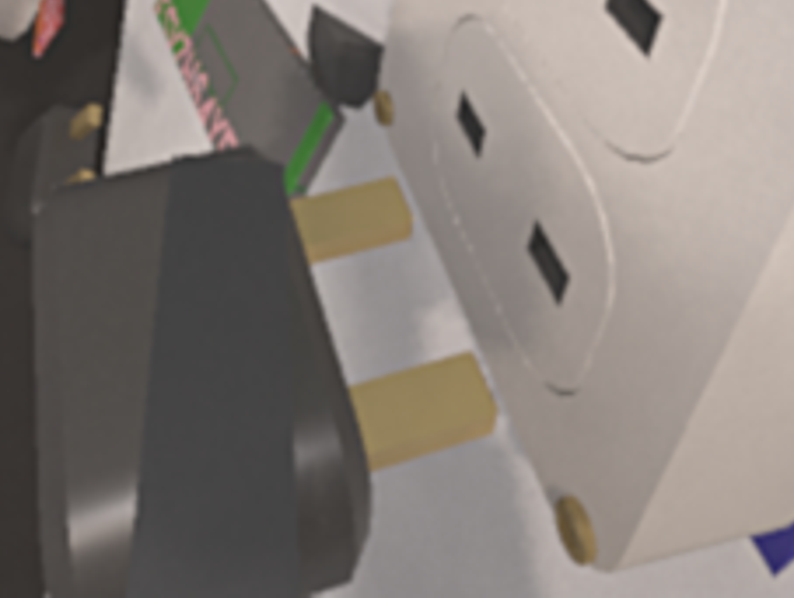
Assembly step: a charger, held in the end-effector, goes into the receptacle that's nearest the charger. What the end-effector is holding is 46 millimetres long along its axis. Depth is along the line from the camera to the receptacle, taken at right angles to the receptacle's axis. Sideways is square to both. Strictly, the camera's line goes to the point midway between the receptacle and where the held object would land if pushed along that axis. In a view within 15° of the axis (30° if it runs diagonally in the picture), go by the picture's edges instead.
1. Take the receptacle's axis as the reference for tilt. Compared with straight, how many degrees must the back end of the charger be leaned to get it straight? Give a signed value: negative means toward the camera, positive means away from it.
-5.0°
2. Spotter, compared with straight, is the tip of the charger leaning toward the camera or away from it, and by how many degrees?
Toward the camera, 5.0°
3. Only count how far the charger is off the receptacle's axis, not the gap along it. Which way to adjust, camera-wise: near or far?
Far.
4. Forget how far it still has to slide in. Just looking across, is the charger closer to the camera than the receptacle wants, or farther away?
closer
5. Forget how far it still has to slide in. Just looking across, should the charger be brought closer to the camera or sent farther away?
farther away
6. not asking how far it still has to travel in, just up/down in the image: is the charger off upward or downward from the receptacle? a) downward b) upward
a
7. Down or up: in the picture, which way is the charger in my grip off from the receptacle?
down
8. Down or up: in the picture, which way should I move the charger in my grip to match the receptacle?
up
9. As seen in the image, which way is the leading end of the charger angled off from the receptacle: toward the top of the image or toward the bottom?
top
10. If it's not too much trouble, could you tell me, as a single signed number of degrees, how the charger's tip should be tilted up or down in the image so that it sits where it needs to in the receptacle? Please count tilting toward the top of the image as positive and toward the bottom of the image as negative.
-5.0°
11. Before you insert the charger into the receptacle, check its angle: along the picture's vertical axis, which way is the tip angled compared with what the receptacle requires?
Up
